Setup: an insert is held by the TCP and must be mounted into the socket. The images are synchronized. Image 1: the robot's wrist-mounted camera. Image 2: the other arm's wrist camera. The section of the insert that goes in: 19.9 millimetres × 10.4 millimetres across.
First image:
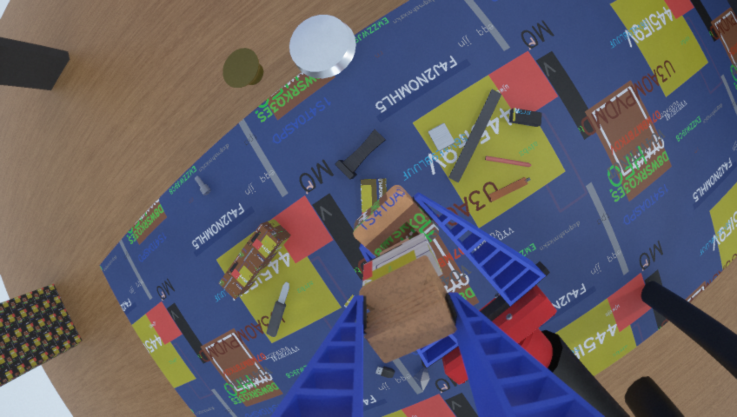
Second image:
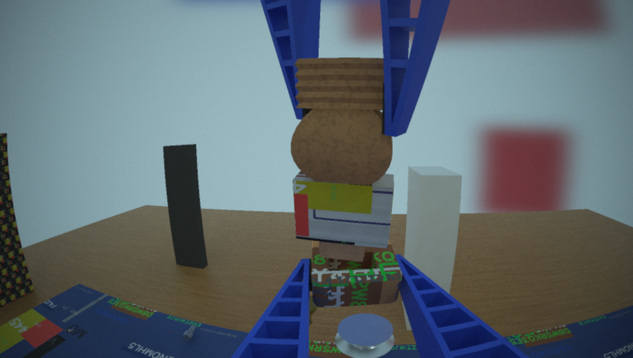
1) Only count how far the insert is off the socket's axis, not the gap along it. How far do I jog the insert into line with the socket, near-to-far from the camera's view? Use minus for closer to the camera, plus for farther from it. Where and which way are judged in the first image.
-4 mm
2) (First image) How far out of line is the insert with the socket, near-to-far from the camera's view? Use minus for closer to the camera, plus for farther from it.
+4 mm
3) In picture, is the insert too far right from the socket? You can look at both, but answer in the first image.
No
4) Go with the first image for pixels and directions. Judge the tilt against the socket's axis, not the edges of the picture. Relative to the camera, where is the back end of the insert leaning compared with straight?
Toward the camera
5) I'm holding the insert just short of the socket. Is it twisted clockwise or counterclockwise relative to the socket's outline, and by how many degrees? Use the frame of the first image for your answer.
Clockwise, 14 degrees.
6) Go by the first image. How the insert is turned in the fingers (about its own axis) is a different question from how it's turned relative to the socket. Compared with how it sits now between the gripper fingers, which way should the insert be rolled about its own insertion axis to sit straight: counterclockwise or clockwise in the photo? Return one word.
clockwise
